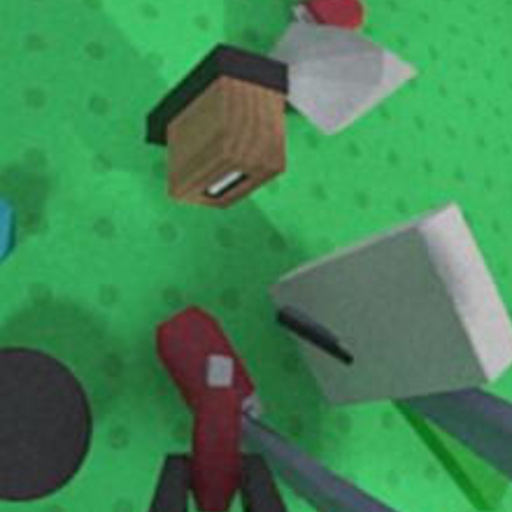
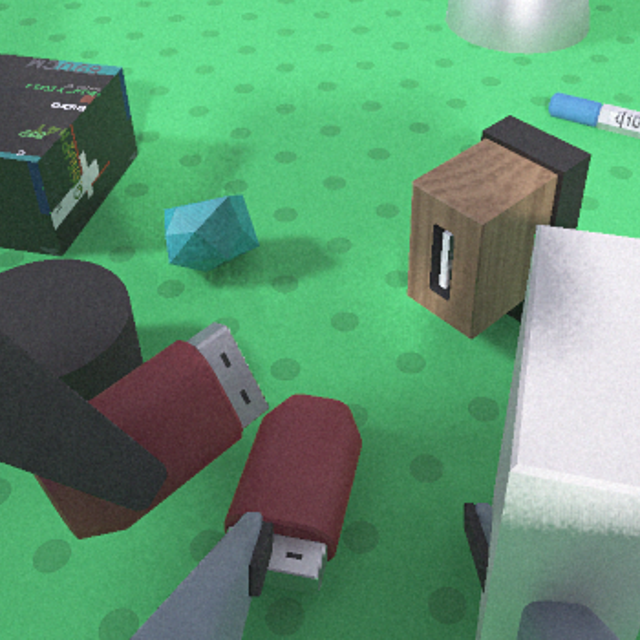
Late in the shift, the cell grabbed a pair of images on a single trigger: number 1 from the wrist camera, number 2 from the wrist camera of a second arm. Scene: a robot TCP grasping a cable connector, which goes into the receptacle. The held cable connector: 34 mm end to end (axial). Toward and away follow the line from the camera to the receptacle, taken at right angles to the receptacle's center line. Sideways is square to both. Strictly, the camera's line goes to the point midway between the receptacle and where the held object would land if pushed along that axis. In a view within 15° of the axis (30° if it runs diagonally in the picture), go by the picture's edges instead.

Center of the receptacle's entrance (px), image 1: (224, 185)
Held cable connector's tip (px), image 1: (219, 360)
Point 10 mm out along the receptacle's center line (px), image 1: (225, 223)
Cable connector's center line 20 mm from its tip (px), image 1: (215, 450)
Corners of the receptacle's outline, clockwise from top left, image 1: (199, 195), (232, 171), (252, 175), (217, 199)
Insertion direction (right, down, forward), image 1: [0.00, -0.99, 0.12]
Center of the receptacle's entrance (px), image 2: (441, 263)
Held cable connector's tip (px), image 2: (242, 364)
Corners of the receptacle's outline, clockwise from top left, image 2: (433, 222), (455, 235), (449, 302), (428, 288)
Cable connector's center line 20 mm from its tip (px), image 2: (137, 443)
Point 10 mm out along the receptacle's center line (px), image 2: (404, 288)
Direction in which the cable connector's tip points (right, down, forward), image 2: [0.71, -0.49, 0.50]
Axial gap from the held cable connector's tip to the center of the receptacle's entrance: 44.0 mm
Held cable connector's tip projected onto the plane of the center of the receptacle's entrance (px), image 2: (428, 244)
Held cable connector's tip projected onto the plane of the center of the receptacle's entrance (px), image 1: (217, 179)

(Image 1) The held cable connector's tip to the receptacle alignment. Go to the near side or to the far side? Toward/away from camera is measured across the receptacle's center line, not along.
Far side

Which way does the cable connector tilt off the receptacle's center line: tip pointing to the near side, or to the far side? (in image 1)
Near side

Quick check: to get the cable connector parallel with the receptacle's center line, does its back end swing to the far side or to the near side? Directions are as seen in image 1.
Near side

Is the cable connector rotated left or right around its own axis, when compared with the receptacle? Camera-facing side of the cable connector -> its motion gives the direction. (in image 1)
Left
